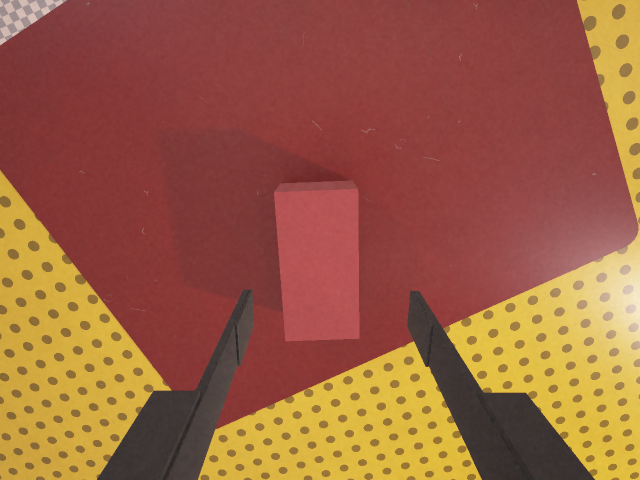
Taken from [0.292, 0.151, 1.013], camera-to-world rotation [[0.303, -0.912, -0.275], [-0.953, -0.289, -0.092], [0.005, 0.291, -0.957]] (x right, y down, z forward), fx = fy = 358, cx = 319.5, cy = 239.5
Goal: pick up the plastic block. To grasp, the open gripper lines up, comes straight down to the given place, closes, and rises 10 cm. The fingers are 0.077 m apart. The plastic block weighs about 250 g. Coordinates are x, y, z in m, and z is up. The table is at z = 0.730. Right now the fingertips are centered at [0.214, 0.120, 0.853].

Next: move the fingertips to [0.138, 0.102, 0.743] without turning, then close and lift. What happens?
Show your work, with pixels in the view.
Open fingertips: [274, 329] and [364, 329]
Their height above the table: 0.013 m
Way in: clear.
The fingers overlap it by 0.030 m from their tips.
They meet a corner or a slope.
That's too steep for friction to hold.
Answer: It slips out as the fingers close.

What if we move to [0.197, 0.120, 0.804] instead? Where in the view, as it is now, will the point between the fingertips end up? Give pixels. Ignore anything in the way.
[320, 294]

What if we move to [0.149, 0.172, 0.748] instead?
[240, 298]

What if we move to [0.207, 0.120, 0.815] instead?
[324, 289]

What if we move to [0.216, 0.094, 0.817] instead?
[371, 288]
